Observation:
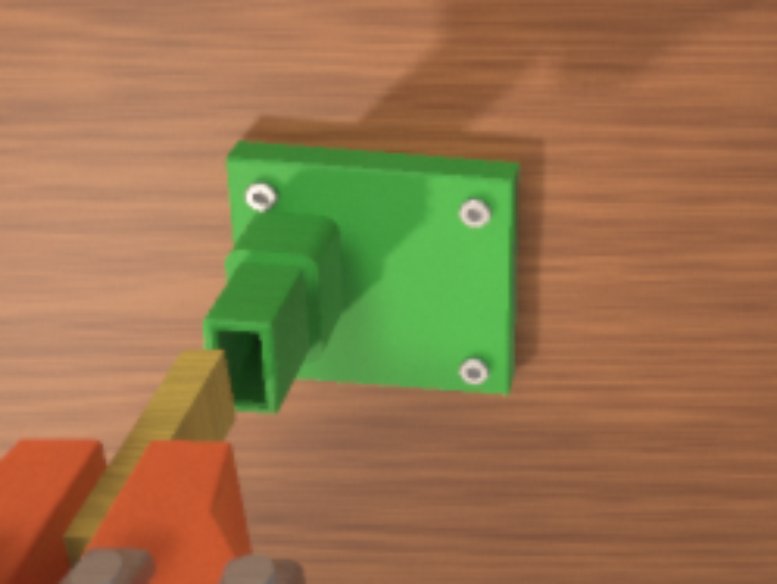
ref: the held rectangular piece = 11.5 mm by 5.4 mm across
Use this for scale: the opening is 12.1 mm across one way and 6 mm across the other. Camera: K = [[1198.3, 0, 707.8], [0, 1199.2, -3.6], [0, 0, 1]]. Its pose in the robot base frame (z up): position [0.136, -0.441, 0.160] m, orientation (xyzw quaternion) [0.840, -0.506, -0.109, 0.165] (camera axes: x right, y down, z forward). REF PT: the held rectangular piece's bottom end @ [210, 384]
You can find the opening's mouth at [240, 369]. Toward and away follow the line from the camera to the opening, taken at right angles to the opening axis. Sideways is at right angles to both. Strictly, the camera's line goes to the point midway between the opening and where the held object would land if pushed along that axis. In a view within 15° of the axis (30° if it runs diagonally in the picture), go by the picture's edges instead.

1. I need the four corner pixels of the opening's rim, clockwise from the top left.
[214, 331], [259, 335], [264, 405], [221, 402]
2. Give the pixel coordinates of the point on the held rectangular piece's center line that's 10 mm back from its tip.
[178, 438]
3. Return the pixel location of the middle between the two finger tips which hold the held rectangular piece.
[141, 510]
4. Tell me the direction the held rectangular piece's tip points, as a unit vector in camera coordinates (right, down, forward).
[0.02, -0.39, 0.92]
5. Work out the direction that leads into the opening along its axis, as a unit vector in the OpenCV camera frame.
[0.02, -0.39, 0.92]
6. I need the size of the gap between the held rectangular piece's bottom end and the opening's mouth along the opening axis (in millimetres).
3 mm
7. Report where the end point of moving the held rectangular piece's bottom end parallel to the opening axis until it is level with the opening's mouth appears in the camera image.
[219, 367]
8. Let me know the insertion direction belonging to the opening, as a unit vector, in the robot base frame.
[0.00, 0.00, -1.00]
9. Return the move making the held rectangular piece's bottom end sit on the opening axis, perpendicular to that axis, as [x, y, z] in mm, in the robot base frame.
[1.1, -2.6, 0.0]
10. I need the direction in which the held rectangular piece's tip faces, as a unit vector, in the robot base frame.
[0.00, 0.00, -1.00]
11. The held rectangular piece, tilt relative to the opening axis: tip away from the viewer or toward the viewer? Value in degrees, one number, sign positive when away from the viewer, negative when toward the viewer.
0
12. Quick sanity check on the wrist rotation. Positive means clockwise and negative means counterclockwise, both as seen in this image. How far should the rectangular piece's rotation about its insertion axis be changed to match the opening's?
4°
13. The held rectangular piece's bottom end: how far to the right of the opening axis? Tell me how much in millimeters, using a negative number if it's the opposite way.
-3
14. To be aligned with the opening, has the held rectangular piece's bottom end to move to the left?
No
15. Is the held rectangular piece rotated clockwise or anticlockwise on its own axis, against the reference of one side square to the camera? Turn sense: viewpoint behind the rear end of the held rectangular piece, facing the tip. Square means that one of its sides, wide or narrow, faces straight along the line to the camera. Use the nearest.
Anticlockwise
